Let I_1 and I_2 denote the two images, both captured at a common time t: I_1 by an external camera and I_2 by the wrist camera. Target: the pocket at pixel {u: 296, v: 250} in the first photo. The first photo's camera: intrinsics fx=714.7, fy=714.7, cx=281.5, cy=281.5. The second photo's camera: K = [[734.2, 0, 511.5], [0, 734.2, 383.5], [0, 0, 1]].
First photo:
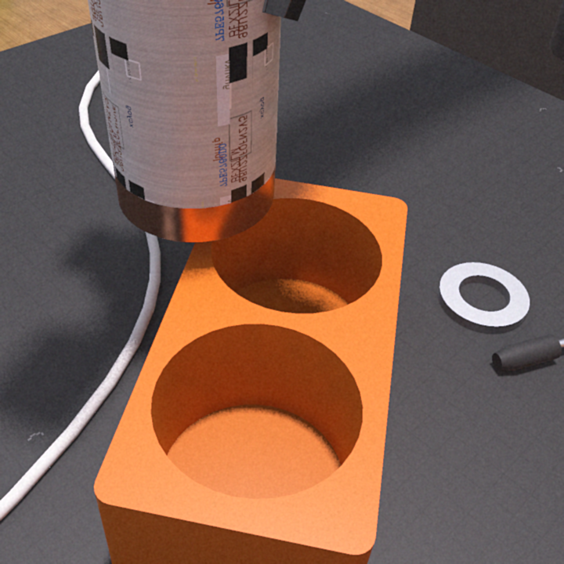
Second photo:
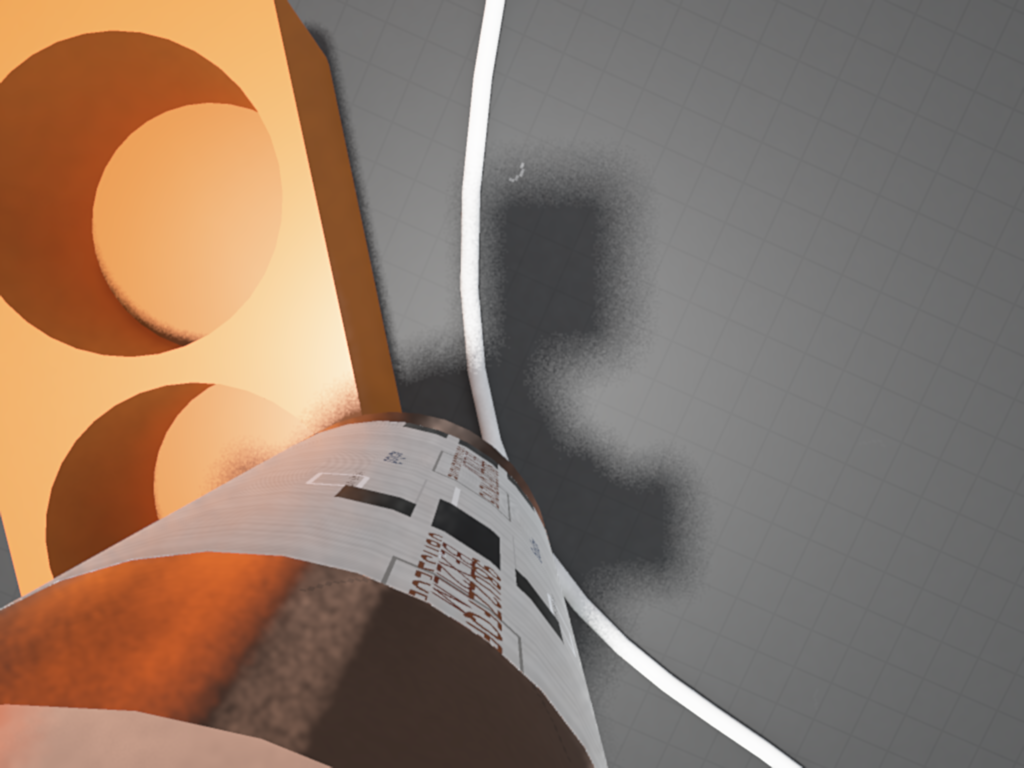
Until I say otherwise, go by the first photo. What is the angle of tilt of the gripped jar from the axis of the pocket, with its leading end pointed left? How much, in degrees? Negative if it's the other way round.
-1
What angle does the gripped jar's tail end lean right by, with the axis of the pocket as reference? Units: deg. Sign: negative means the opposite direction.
-1
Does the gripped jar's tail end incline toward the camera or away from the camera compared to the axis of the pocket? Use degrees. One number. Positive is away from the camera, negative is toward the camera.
+1
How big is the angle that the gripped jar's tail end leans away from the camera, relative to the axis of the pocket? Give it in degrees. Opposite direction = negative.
+1
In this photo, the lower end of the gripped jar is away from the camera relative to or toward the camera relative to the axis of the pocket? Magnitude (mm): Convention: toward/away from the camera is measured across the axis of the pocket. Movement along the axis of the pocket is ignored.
away, 17.8 mm
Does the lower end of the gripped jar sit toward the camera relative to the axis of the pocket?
no
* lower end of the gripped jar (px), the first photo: (197, 195)
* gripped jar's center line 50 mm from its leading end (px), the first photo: (190, 74)
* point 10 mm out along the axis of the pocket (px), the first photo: (299, 230)
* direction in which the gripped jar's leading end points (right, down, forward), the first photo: [-0.04, 0.72, 0.69]
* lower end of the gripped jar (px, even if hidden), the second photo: (397, 561)
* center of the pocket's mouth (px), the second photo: (200, 537)
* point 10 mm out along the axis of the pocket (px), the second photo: (178, 552)
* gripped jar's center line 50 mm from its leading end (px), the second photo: (344, 686)
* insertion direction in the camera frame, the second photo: [0.00, -0.07, 1.00]
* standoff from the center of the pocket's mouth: 10.3 mm
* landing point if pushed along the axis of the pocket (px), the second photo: (405, 546)
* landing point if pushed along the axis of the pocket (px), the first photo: (197, 216)
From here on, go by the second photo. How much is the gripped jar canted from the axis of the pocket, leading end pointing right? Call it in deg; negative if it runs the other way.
-1
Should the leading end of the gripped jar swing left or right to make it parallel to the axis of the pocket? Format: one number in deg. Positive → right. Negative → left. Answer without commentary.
+1
